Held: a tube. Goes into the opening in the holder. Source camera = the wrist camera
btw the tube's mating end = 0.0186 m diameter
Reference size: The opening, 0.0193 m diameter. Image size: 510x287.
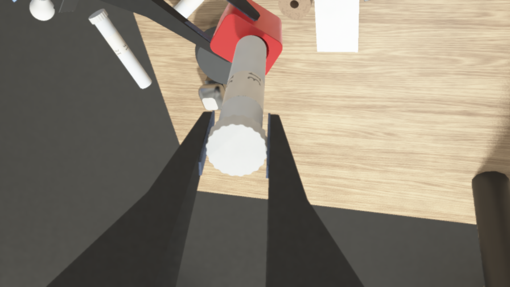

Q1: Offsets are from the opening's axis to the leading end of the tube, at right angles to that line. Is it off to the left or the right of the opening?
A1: left
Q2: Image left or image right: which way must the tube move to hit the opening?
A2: Image right
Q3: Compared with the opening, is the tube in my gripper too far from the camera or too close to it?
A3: It's too close to the camera.
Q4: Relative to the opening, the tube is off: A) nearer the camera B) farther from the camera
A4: A
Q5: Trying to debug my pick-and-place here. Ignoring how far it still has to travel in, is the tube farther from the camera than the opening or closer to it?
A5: Closer
